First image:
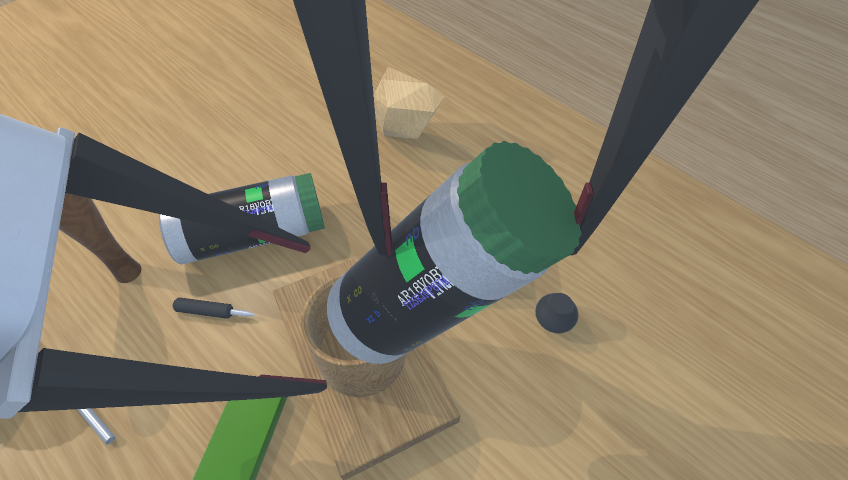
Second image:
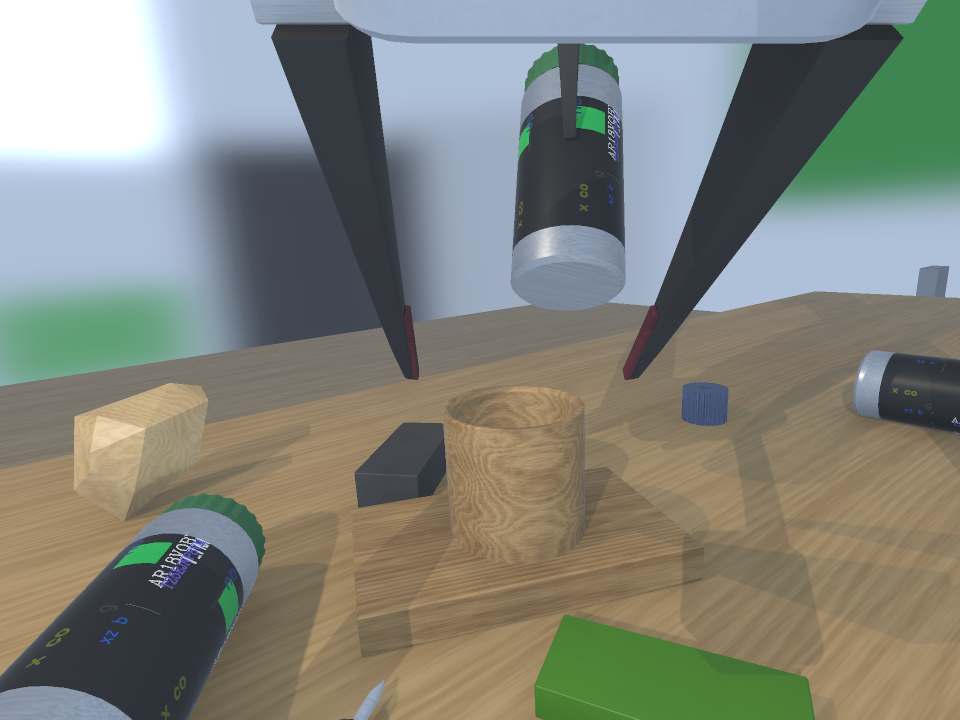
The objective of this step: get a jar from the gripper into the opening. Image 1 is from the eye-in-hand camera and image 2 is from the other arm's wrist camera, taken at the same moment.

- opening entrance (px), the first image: [352, 316]
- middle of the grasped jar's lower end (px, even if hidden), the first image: [370, 316]
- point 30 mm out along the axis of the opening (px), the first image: [345, 290]
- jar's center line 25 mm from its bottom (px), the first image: [397, 296]
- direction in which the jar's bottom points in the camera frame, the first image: [-0.55, 0.46, 0.70]
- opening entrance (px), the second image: [512, 404]
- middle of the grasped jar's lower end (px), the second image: [566, 288]
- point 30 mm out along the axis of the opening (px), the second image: [509, 333]
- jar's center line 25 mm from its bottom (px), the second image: [567, 236]
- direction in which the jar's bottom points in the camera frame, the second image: [-0.08, 0.94, -0.33]
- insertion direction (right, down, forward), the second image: [0.06, 0.97, 0.23]
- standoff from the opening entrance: 45.5 mm
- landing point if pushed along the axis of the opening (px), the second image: [568, 394]
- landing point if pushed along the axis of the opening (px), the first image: [377, 353]
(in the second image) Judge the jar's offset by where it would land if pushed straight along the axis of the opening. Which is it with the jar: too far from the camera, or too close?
Too far from the camera, 13.5 mm.
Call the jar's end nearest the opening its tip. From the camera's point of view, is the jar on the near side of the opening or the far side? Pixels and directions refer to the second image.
The far side.
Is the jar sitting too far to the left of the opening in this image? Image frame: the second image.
No
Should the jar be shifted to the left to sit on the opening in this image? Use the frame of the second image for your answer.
Yes
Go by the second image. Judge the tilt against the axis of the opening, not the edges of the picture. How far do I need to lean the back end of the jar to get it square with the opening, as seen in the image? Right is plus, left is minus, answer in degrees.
-3°
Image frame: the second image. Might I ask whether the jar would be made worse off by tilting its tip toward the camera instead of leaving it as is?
Yes
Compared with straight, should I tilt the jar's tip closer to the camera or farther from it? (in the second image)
Farther from the camera.
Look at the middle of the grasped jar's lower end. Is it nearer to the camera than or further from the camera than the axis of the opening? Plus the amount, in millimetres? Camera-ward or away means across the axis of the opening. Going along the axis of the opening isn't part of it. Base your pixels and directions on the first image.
25.5 mm nearer
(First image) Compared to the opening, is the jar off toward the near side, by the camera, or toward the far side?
Toward the near side, 25.5 mm.
